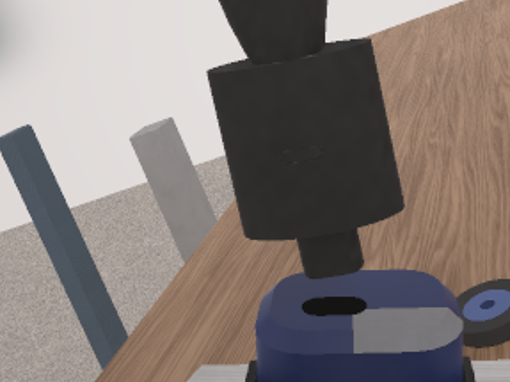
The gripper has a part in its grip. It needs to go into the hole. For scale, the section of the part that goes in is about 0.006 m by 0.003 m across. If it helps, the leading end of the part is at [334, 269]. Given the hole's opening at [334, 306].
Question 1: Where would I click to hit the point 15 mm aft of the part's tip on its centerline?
[302, 122]

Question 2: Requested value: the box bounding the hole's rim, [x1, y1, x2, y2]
[301, 296, 367, 315]

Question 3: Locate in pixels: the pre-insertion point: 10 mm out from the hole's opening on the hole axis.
[332, 212]

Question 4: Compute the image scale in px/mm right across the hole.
9.7

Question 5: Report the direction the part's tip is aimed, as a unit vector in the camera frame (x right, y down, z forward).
[0.20, 0.97, 0.11]

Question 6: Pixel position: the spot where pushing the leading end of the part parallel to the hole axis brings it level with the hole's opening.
[336, 324]

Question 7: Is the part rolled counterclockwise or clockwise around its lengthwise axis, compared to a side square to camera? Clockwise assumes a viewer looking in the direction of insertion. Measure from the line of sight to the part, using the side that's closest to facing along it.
clockwise

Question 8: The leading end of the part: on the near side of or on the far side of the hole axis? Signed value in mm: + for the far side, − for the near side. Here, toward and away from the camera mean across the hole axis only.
-4

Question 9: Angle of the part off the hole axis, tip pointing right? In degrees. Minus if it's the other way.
10

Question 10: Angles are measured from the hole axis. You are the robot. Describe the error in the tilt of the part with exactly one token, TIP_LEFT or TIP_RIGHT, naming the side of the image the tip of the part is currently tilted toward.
TIP_RIGHT
